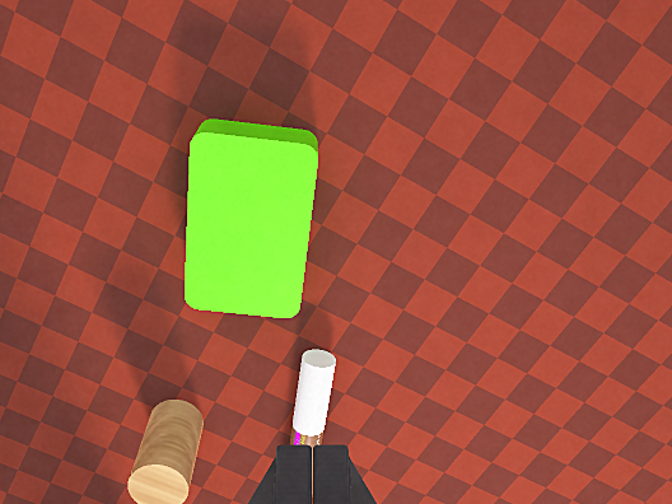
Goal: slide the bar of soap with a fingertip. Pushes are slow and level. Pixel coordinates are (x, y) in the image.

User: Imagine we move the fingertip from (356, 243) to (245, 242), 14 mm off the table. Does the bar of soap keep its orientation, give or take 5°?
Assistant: No
